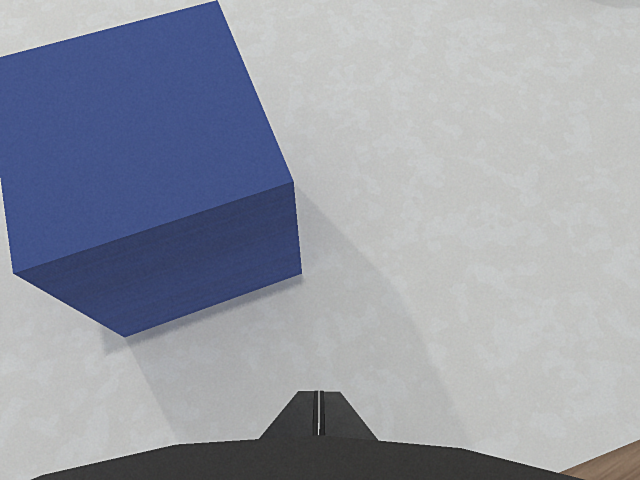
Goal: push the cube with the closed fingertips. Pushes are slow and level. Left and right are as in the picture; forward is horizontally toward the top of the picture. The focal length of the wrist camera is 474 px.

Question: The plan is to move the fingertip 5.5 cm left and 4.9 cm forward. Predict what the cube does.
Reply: It slides, and turns clockwise by about 25° (seen from above).
